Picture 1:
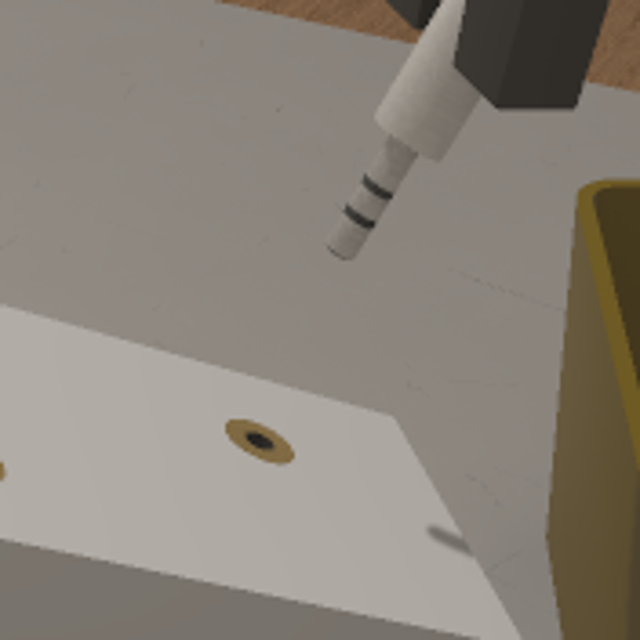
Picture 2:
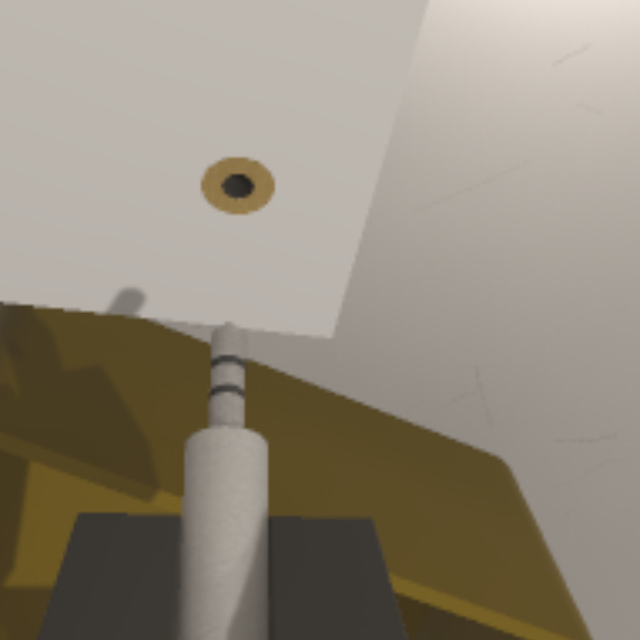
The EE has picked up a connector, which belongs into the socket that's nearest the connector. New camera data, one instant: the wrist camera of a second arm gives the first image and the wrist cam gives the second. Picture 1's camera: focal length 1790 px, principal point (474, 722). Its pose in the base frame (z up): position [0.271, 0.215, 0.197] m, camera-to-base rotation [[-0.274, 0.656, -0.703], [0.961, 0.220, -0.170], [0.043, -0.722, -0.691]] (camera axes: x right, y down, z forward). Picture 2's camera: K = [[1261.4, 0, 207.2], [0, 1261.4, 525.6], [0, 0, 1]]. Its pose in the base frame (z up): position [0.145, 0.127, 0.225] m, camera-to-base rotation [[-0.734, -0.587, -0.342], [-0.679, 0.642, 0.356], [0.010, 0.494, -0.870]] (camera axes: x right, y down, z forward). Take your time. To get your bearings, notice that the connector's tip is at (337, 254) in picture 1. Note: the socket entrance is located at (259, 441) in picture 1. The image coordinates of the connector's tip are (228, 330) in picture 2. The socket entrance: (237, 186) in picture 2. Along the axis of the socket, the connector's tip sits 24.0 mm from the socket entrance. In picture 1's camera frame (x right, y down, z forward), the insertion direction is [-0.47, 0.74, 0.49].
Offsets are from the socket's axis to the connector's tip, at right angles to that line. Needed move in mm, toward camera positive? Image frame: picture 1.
-1.3 mm

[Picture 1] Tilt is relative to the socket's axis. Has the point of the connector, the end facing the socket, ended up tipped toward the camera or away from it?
Toward the camera

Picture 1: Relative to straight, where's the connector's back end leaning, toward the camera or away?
It's leaning away from the camera.
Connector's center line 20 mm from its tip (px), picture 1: (439, 86)
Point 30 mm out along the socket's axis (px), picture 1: (377, 207)
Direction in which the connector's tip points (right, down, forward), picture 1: [-0.54, 0.74, 0.40]
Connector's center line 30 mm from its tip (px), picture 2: (223, 597)
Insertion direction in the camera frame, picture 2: [0.04, -0.83, 0.55]
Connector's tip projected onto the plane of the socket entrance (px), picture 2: (236, 172)
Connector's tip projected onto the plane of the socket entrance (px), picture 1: (245, 439)
